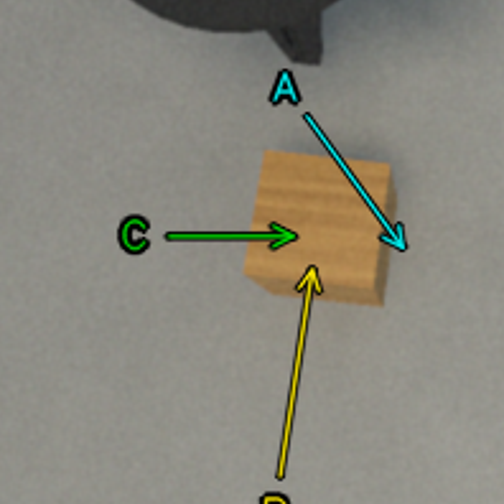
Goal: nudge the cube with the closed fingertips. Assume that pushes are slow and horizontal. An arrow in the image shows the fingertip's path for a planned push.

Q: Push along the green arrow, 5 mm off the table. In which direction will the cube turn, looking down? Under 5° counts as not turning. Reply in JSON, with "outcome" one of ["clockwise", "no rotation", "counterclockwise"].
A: {"outcome": "no rotation"}
